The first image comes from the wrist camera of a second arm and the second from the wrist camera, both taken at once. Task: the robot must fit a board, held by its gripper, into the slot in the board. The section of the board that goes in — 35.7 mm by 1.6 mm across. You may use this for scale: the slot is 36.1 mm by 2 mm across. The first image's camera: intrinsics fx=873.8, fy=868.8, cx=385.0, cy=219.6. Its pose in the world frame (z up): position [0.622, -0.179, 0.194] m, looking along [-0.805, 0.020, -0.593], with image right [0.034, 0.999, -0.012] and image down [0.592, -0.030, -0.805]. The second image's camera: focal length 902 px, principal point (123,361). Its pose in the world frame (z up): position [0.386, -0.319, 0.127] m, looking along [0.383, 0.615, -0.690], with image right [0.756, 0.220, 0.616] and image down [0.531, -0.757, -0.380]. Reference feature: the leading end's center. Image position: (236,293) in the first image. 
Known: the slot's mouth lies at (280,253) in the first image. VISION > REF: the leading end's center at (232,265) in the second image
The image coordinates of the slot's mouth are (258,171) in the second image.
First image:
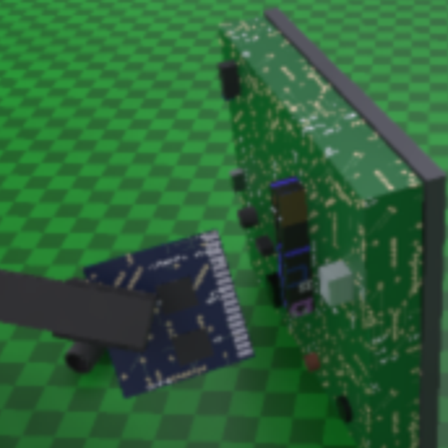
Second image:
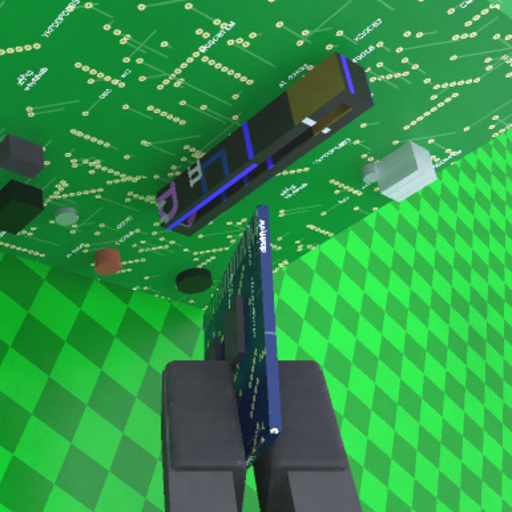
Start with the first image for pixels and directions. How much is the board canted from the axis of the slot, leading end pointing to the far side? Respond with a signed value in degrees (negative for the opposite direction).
-7
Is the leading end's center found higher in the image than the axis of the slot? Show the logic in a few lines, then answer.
Leading end at (236,293), slot at (280,253)
Gap along the axis ≈ 13.1 mm
Pushed straight in, it lands at (283,278)
Its miss has a component of 24.7 px toward the bottom of the picture
Scale that way ≈ 3.76 px/mm
Offset = 24.7 / 3.76 = 6.6 mm
=> No
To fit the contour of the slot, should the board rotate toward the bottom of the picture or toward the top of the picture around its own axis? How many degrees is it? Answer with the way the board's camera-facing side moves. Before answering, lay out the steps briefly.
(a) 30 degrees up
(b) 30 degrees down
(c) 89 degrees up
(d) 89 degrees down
Across its leading end, its midline runs from (217,228) to (255,356)
Matched to the slot, that would run from (222,240) to (248,340)
So it's rolled about 30° toward the top of the picture
=> b
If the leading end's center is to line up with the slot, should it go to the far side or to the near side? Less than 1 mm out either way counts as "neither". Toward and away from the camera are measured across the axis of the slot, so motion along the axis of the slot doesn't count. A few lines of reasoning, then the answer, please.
The first image: leading end at (236,293), slot at (280,253)
The second image: leading end at (232,265), slot at (258,171)
Let g be the gap along the axis, d the offset away from the first image's camera, and s the offset downward in the first image
s ≈ 6.6 mm
In the first image it looks 14.0 mm out along the axis: 0.97 g + 0.23 d = 14.0
In the second image it looks -7.2 mm across the axis (right is positive): -0.98 d - 0.22 s = -7.2
Solving: g = 13.0 mm, d = 5.9 mm
=> Near side
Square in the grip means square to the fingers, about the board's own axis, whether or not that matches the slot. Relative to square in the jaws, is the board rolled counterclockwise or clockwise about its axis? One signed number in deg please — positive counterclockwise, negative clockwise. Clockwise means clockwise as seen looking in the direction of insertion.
-8
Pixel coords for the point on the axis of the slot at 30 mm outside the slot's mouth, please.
(167,287)
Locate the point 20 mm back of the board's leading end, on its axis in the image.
(160,316)
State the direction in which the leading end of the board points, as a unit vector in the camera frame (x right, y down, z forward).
[0.93, -0.28, 0.23]
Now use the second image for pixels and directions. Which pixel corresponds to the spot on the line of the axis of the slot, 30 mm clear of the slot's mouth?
(293,338)
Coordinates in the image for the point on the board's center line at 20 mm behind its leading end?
(236,380)
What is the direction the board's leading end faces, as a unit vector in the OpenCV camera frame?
[0.01, -0.92, 0.40]
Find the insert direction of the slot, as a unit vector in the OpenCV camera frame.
[-0.11, -0.91, 0.40]
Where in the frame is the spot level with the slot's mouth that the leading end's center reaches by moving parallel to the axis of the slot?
(219,198)
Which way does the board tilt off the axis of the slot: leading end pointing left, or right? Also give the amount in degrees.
Right, 7 degrees
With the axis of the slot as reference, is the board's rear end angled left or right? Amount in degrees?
Left, 7 degrees
